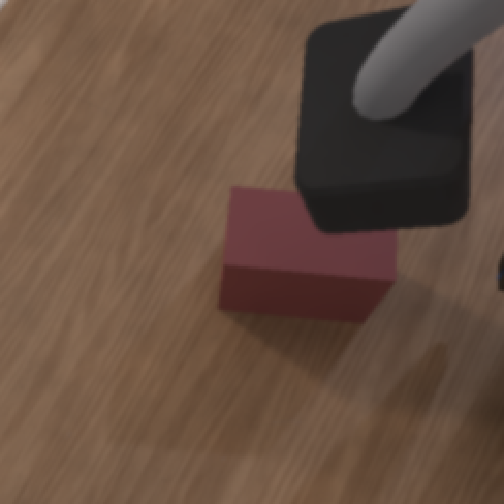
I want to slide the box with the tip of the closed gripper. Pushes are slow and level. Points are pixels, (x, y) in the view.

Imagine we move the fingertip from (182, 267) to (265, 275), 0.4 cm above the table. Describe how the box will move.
It slides along with almost no turn.
